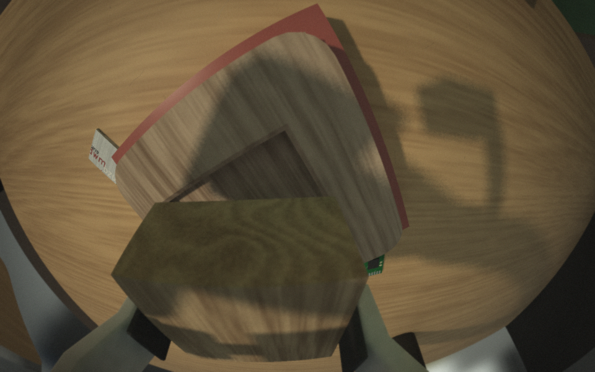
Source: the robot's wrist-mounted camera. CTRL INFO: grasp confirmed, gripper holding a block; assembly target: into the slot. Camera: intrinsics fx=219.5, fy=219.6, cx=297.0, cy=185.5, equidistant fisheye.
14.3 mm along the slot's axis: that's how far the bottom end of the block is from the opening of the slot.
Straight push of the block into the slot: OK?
Not yet. Tilt the block's rear end 3.7° to the left, pivoting on its leading end. Twist it 29.3° anticlockwise, as seen from its rear end. Then push it straight in.

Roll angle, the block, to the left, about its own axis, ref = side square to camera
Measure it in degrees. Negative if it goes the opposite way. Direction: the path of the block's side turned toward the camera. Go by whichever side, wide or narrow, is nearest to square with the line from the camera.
10.2
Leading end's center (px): (250, 263)
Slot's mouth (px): (257, 235)
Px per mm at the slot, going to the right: 2.5
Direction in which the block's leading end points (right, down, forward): [-0.10, -0.50, 0.86]
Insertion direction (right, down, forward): [-0.04, -0.49, 0.87]
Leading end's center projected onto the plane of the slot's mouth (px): (254, 236)
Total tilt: 3.7°
